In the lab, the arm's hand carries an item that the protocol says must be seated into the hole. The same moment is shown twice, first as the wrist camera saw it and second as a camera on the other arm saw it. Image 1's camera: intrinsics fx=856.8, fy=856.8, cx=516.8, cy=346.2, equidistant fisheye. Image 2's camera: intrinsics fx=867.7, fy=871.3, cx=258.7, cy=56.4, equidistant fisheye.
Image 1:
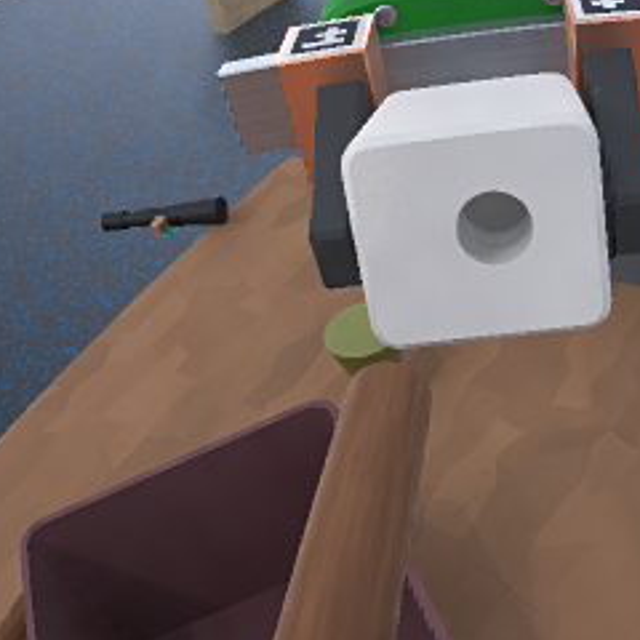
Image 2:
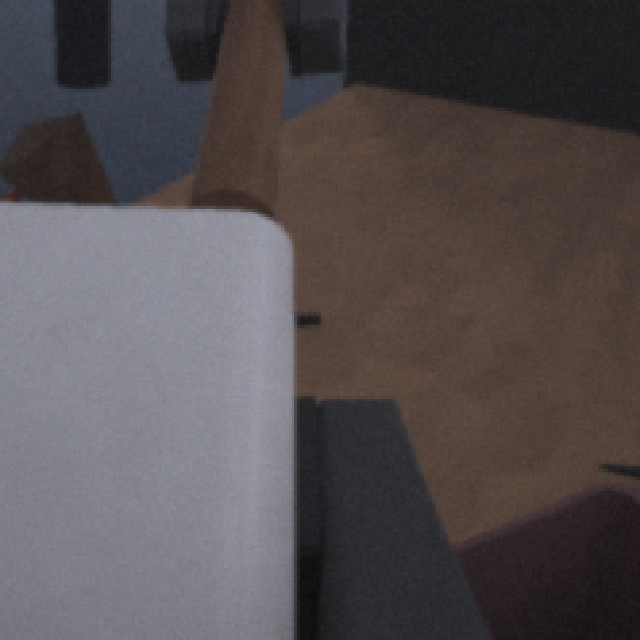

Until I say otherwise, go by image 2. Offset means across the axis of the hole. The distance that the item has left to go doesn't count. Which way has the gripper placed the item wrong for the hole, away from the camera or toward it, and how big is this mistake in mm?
Away from the camera, 8.6 mm.

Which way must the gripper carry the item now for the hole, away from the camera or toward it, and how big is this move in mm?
Toward the camera, 8.6 mm.

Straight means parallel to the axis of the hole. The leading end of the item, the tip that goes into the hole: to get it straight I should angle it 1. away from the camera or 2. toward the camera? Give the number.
1

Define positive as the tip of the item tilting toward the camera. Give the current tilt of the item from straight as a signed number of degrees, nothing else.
4

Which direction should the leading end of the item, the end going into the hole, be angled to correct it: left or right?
right

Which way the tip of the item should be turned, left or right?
It should be turned to the right.

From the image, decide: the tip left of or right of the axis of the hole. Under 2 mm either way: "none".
Right

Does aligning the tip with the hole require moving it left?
Yes
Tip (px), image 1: (390, 397)
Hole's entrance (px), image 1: (494, 228)
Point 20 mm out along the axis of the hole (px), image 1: (492, 281)
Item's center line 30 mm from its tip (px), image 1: (348, 579)
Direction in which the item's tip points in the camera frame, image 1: [0.01, -0.51, 0.86]
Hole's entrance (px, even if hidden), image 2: (48, 324)
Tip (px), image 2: (229, 226)
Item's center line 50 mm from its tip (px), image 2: (256, 29)
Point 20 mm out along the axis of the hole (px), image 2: (88, 172)
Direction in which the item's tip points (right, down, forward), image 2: [-0.06, 0.47, -0.88]
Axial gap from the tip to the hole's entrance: 2.48 cm
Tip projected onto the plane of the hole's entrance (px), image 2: (217, 410)
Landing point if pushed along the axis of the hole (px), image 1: (410, 314)

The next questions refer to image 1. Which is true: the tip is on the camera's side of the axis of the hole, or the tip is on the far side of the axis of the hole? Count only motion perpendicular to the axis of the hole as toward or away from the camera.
Far side

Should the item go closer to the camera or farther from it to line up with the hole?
Closer
